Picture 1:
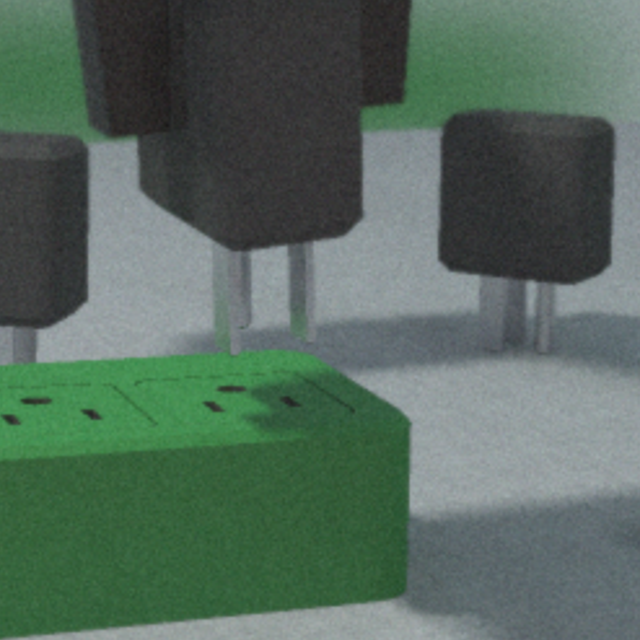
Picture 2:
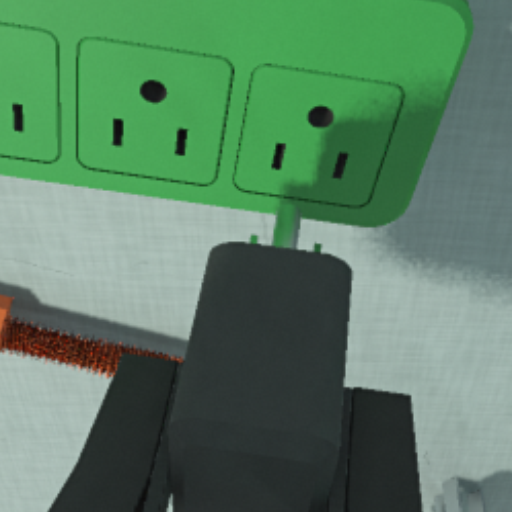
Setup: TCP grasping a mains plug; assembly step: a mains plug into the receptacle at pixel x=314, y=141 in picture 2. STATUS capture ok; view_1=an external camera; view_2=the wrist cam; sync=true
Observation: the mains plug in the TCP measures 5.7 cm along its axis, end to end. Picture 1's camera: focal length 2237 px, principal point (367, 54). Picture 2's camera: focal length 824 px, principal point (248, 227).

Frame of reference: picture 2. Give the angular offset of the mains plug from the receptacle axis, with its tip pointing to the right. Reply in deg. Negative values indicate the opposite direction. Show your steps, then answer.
Tip at (287, 231)
50 mm back along its center line: (252, 463)
If it were straight, that would be at (281, 452)
The difference has a component of 30.4 px to the left
At about 6.47 px/mm, that's 30.4 / 6.47 = 4.7 mm
Its tail end leans asin(4.7 / 50) = 5° that way, so its tip points to the right
So: 5
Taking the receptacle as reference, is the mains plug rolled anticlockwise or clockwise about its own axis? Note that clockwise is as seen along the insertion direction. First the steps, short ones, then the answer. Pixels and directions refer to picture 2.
Across its tip, its midline runs from (251, 226) to (323, 235)
Matched to the receptacle, that would run from (251, 224) to (322, 238)
So it's rolled about 5° anticlockwise
So: anticlockwise
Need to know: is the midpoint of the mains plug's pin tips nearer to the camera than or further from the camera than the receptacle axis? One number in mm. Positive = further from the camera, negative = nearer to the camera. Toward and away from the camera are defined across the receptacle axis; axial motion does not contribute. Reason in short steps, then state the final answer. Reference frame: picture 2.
Picture 2: tip at (287, 231), receptacle at (314, 141)
Picture 1: tip at (252, 335), receptacle at (242, 397)
Let g be the gap along the axis, d the offset away from picture 2's camera, and s the offset to the right in picture 2
s ≈ -5.3 mm
In picture 2 it looks 17.6 mm out along the axis: 0.6 g + 0.8 d + 0.02 s = 17.6
In picture 1 it looks 9.5 mm out along the axis: 0.97 g - 0.2 d + 0.11 s = 9.5
Solving: g = 13.0 mm, d = 12.4 mm
So: 12.4
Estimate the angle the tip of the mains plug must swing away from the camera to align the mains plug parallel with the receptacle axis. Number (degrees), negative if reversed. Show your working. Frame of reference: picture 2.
If it were straight, the mains plug would be seen about 43° from end-on
It's seen about 47° from end-on
Its tail end leans 47 - 43 = 4° further from the camera, so its tip points nearer to the camera
So: 4
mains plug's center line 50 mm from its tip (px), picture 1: (243, 19)
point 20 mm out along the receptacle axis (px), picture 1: (244, 275)
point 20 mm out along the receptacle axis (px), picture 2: (315, 207)
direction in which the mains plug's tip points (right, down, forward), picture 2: [0.14, -0.73, 0.67]
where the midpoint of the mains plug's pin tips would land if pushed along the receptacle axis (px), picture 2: (288, 189)
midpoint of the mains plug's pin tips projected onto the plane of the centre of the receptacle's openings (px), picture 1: (250, 417)
